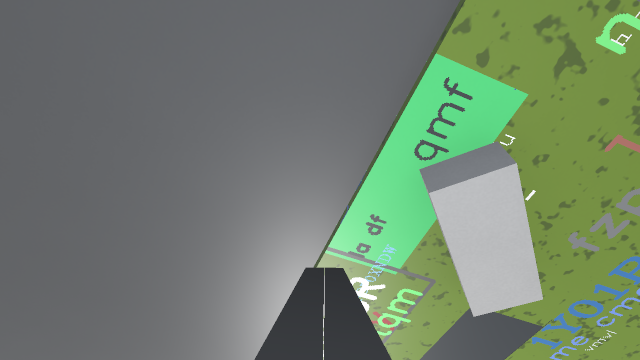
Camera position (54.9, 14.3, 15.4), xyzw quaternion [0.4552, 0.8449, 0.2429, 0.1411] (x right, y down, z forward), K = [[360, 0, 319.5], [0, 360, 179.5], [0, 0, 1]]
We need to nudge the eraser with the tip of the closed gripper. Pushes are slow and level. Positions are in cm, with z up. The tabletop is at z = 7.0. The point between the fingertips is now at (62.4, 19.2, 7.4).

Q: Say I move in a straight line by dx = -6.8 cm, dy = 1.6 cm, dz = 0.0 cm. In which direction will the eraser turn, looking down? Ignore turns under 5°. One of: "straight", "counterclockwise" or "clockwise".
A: clockwise

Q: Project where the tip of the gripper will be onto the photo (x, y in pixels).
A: (529, 147)

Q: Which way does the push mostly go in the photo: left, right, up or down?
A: right

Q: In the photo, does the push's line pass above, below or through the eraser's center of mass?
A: Above it

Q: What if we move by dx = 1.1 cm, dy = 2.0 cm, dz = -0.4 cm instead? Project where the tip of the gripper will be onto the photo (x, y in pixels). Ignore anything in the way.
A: (352, 311)

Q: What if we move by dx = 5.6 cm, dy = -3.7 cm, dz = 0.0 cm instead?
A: (155, 329)

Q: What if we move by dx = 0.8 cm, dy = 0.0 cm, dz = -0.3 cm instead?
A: (312, 287)
